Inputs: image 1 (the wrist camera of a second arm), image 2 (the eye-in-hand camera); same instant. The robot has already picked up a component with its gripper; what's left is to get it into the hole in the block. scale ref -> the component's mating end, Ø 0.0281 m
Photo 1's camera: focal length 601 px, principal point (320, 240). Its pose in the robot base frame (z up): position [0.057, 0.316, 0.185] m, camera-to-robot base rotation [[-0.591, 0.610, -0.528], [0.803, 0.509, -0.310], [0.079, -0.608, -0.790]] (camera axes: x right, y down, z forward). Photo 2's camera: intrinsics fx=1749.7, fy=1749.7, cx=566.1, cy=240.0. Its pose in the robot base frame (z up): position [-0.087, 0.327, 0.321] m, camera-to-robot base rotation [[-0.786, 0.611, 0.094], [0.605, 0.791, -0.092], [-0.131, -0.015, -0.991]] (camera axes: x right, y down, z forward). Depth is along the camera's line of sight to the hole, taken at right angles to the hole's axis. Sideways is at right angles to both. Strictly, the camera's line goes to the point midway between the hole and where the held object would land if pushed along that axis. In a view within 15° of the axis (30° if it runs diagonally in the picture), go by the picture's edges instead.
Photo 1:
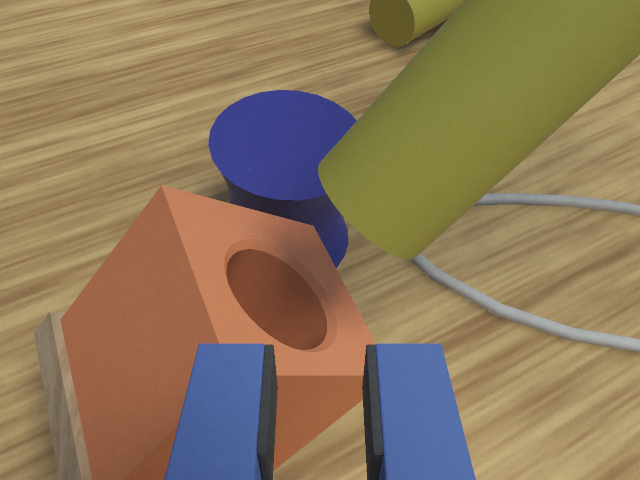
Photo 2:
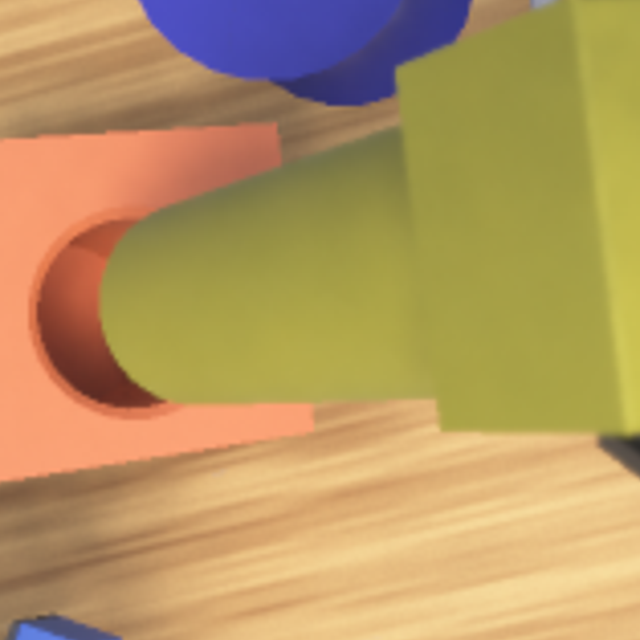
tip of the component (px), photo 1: (370, 207)
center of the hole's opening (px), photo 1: (283, 292)
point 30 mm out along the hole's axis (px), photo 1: (369, 205)
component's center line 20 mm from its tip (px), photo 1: (438, 138)
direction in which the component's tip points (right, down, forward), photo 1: [-0.63, 0.64, 0.44]
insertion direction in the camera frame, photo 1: [-0.63, 0.64, 0.44]
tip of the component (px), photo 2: (201, 302)
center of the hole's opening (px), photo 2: (137, 312)
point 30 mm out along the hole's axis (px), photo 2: (201, 300)
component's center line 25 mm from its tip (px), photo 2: (267, 290)
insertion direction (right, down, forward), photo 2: [-0.51, 0.09, 0.86]
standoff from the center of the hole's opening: 30 mm
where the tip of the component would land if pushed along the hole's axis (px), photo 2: (137, 314)
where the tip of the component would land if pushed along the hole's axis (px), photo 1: (283, 293)
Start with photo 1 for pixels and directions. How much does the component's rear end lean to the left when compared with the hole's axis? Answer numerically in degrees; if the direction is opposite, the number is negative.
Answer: 0
